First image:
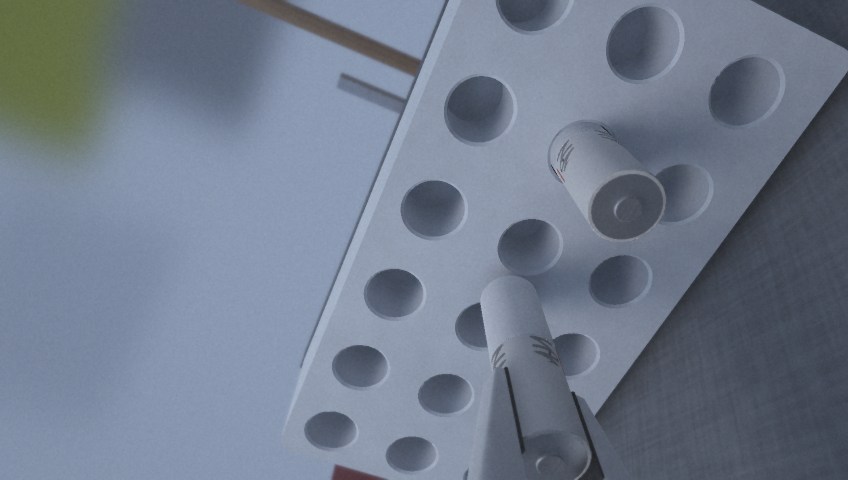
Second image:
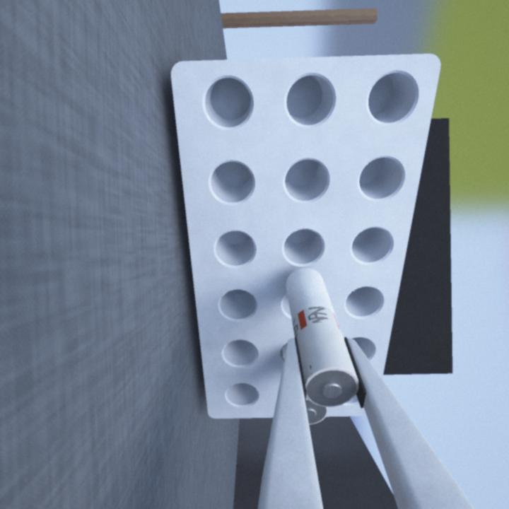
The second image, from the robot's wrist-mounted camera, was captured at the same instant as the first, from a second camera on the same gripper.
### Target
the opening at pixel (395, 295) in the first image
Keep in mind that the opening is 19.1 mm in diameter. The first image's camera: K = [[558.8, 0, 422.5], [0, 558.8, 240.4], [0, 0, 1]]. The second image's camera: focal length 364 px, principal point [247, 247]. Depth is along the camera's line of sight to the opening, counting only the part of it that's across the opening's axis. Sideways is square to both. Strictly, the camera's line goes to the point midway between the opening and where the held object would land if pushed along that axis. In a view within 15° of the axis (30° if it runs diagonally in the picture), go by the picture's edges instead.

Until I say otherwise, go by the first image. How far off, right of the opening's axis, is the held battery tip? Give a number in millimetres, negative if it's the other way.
36.9

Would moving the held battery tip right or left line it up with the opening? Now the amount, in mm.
36.9 mm left

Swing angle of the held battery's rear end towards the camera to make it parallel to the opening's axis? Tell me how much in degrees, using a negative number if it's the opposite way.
0
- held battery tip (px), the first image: [508, 299]
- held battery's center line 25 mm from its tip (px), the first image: [520, 347]
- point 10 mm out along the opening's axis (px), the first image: [393, 311]
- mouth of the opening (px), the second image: [372, 246]
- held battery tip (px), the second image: [304, 283]
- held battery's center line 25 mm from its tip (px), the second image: [312, 315]
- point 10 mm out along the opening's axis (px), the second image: [378, 255]
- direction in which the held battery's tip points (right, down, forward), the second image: [0.00, -0.45, 0.89]
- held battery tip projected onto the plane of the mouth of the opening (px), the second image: [302, 276]
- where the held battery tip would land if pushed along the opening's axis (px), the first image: [505, 288]

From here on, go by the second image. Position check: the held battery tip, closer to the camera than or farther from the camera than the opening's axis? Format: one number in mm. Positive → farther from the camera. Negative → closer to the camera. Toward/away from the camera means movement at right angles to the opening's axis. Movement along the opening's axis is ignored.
0.8

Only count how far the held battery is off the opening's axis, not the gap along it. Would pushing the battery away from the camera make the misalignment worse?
Yes
